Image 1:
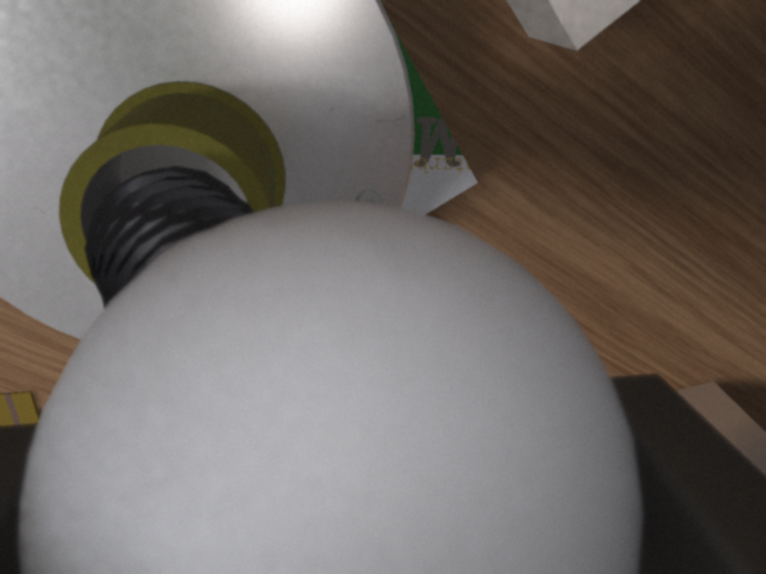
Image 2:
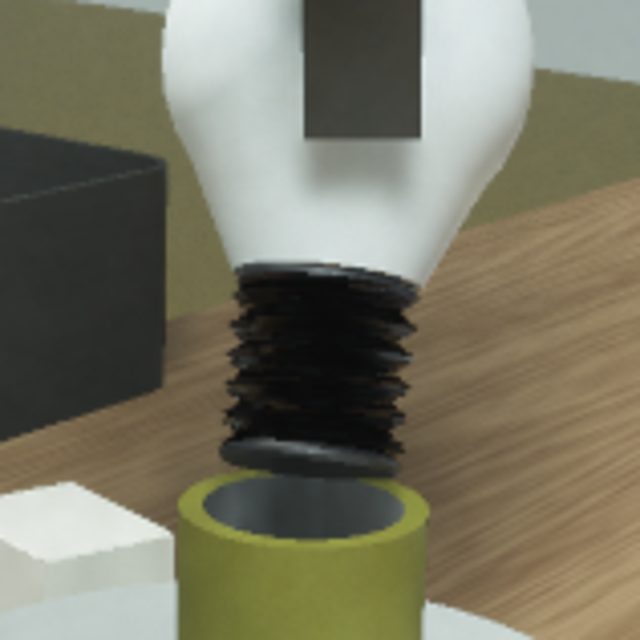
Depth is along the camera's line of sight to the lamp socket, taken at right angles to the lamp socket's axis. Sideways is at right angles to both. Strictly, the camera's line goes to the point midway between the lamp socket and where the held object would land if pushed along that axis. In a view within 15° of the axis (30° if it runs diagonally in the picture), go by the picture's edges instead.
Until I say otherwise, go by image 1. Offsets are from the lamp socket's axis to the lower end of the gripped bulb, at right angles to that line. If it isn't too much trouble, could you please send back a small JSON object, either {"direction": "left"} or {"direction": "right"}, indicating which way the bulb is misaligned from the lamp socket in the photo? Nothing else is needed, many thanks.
{"direction": "right"}
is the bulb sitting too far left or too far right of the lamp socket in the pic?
too far right
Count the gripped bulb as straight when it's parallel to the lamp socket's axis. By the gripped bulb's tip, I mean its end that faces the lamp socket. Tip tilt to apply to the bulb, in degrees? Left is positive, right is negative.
-22.8°
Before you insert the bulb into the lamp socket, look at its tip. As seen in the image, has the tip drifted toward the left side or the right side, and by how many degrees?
The left side, 22.8 degrees
